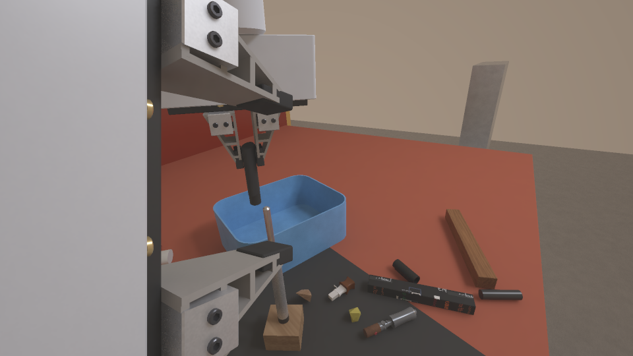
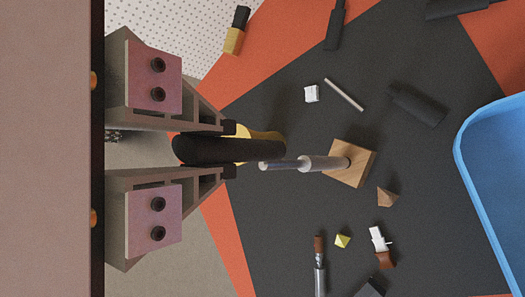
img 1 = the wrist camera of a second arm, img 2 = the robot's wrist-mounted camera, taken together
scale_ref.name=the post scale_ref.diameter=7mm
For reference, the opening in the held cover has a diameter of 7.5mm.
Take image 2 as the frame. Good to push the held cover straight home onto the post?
Not yet. Tilt the held cover's tail end 5 deg to the near side, pivoting on its leading end. Move the held cover 8.8 mm toward the bottom of the picture and 12.3 mm to the far side. Then guide it straight on.
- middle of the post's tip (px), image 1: (266, 207)
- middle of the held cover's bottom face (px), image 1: (255, 202)
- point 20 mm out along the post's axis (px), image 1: (263, 189)
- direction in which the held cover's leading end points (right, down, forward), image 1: [0.00, 0.87, 0.49]
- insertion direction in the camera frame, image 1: [0.06, 0.91, 0.41]
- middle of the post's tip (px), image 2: (261, 164)
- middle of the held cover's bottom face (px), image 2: (278, 150)
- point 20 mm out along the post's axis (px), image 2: (240, 165)
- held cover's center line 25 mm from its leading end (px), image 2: (248, 149)
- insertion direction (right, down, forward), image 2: [0.58, 0.03, 0.81]
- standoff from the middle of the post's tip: 0.7 mm
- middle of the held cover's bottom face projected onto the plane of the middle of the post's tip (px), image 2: (279, 150)
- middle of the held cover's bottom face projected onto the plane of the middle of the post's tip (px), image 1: (255, 203)
